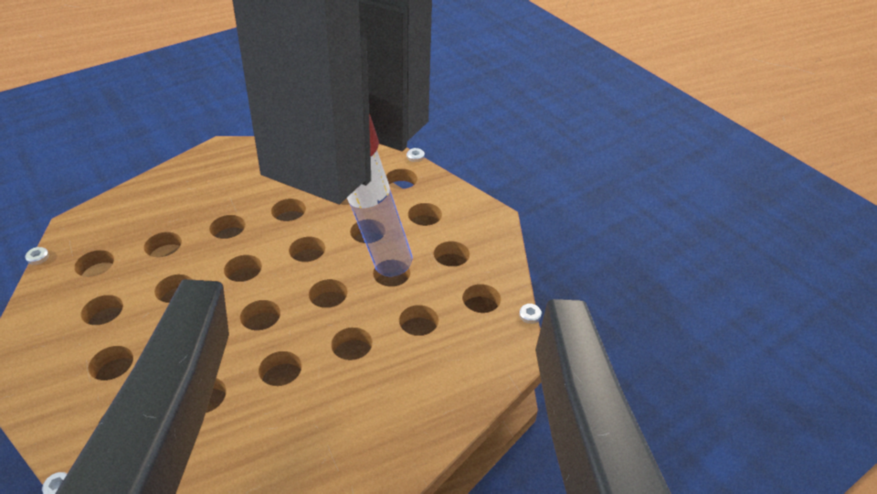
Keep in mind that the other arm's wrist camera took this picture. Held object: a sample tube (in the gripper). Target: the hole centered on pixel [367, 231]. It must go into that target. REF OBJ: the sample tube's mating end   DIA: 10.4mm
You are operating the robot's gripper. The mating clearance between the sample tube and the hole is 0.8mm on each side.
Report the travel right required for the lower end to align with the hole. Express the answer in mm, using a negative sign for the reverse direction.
-7.4
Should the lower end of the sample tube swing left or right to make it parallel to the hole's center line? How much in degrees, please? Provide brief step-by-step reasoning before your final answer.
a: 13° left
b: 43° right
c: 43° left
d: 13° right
Lower end at x=394, y=263
20 mm back along its center line: x=374, y=208
If it were straight, that would be at x=392, y=206
The difference has a component of 18.2 px left
At about 4.06 px/mm, that's 18.2 / 4.06 = 4.5 mm
Its tail end leans asin(4.5 / 20) = 13° that way, so its lower end points right
=> a
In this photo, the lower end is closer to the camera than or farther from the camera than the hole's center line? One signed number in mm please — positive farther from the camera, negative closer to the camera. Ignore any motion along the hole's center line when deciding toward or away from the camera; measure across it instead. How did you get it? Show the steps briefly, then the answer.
Lower end at x=394, y=263, hole at x=367, y=231
Gap along the axis ≈ 28.7 mm
Pushed straight in, it lands at x=396, y=331
Its miss has a component of 101.2 px closer to the camera
Scale that way ≈ 2.31 px/mm
Offset = 101.2 / 2.31 = 43.8 mm
=> -43.8
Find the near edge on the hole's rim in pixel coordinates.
x=368, y=243
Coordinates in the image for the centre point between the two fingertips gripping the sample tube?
x=349, y=154
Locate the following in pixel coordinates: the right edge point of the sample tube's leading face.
x=411, y=259
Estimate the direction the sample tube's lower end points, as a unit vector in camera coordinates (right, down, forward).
[0.20, 0.69, 0.69]
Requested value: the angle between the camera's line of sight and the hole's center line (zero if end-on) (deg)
47
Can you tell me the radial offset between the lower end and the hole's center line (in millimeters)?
44.5
